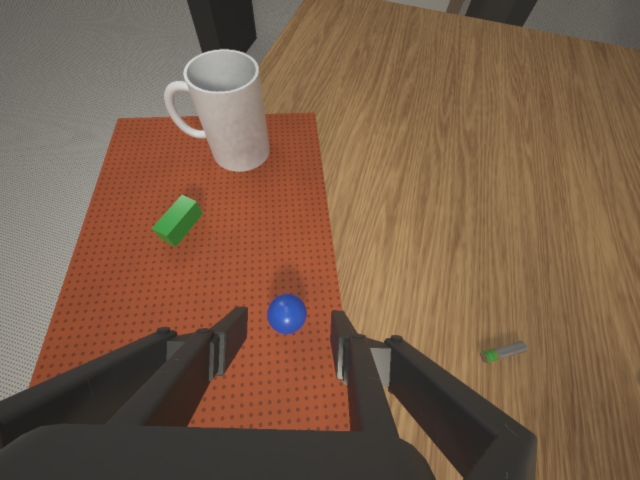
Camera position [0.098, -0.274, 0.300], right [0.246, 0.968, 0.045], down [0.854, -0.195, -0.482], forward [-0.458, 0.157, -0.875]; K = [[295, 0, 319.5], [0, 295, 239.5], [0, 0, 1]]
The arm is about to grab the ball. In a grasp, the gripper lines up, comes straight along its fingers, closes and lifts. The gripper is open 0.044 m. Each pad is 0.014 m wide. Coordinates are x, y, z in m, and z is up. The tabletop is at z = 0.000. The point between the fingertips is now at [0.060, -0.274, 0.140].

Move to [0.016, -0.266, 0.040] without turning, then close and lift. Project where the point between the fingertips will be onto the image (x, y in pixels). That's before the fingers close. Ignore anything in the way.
[293, 299]

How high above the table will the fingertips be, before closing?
0.040 m

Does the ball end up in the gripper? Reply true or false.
false
